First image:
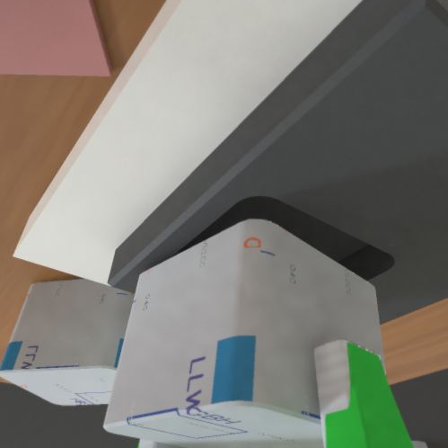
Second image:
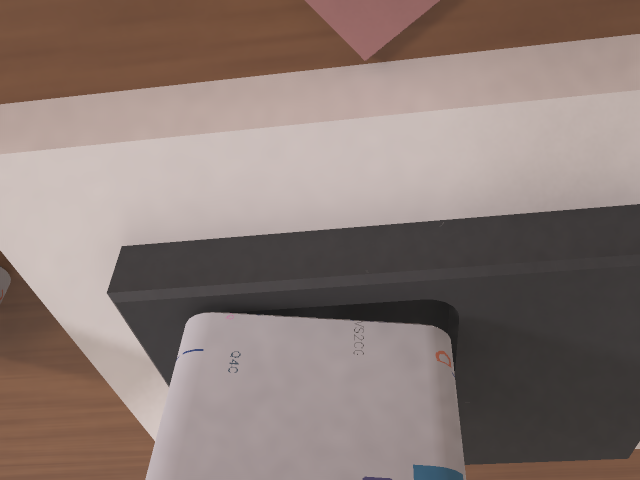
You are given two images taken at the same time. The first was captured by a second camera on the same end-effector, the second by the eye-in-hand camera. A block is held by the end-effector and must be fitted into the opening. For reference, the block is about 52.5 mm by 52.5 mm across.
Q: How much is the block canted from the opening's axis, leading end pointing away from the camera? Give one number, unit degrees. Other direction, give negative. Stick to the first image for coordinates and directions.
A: -1

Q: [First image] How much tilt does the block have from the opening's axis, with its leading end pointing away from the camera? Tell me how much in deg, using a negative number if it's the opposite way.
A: -1

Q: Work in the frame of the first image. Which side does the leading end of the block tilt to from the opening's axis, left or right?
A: Right

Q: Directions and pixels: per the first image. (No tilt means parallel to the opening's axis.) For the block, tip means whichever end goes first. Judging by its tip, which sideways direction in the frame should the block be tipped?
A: Left

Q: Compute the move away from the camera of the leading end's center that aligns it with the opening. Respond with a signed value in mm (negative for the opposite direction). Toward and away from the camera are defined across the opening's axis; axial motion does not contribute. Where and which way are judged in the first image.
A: -1.5

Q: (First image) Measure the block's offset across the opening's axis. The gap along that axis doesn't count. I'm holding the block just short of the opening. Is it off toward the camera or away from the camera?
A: It's off away from the camera.

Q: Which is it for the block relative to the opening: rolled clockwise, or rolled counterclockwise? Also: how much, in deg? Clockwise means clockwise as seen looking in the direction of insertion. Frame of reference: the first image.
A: 8° clockwise

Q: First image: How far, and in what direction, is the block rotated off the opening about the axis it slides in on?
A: 8 degrees clockwise

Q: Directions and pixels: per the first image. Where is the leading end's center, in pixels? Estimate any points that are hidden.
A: (256, 283)

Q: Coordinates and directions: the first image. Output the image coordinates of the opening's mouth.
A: (272, 269)

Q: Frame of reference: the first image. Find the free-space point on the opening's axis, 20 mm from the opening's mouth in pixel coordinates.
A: (273, 336)

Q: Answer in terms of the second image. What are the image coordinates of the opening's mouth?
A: (335, 375)

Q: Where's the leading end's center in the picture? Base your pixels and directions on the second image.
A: (316, 384)

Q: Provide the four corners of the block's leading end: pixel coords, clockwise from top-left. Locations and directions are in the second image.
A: (185, 310), (451, 325), (415, 440), (216, 428)

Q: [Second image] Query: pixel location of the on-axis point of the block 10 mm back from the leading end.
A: (313, 426)

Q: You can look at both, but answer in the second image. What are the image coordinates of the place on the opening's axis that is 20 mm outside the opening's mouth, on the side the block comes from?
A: (336, 461)

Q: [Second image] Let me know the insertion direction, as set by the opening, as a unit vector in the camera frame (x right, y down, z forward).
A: [0.01, -0.74, 0.67]

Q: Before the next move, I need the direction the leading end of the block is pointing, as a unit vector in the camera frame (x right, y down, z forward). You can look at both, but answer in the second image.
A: [0.06, -0.73, 0.68]

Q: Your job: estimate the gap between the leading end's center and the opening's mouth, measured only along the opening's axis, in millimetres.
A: 3.5

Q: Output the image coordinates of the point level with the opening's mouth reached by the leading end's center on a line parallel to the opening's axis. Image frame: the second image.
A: (316, 370)

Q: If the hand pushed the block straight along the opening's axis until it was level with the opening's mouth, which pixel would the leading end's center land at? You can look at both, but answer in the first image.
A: (256, 272)

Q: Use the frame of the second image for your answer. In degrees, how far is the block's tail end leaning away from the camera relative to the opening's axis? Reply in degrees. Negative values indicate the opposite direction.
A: -1

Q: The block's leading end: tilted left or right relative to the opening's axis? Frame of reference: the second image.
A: Right

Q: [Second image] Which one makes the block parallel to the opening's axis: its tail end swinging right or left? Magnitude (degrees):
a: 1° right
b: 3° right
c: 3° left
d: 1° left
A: b
